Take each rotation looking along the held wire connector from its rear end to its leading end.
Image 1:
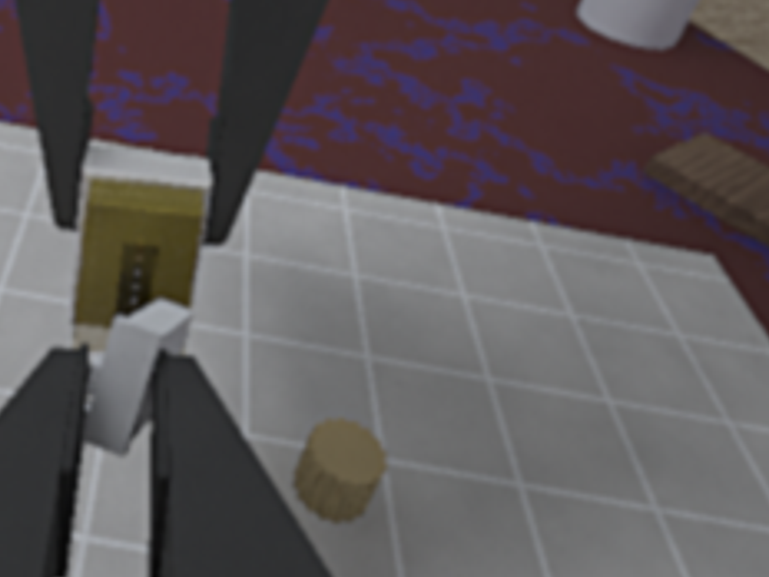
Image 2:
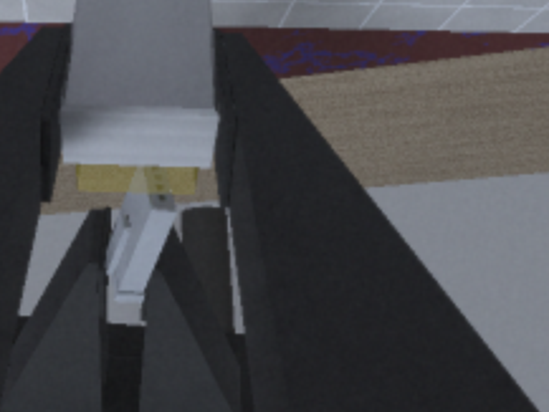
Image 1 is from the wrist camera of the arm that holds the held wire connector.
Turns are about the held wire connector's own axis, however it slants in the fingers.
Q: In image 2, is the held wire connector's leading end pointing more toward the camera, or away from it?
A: Toward
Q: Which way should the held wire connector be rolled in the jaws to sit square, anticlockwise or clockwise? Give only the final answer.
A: Anticlockwise
